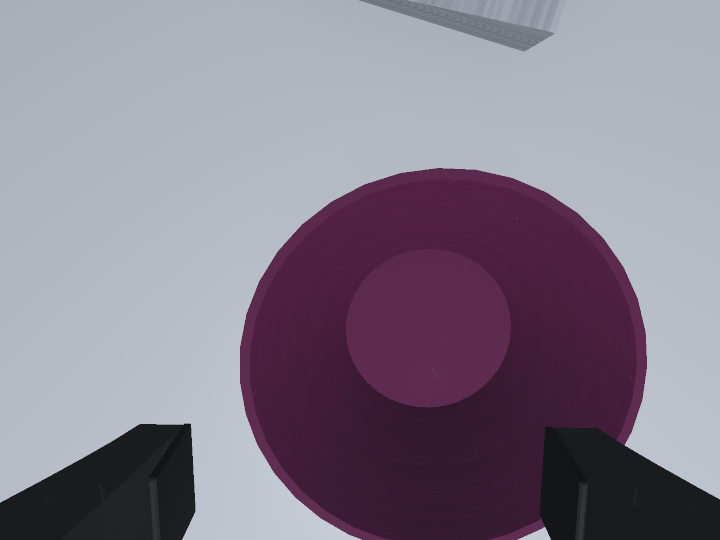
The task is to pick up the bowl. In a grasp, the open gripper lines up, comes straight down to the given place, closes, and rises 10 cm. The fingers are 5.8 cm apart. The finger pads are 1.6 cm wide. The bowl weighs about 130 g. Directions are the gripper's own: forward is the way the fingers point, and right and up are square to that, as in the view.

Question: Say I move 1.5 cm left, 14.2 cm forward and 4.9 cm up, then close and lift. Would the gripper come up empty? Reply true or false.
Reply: true

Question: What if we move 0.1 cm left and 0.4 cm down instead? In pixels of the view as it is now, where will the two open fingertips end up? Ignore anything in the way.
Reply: (191, 490) and (536, 493)

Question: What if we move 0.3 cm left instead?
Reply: (173, 467) and (521, 470)

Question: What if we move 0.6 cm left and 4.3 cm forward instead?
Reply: (219, 374) and (467, 376)

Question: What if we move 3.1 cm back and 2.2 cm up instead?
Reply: (109, 427) and (628, 432)
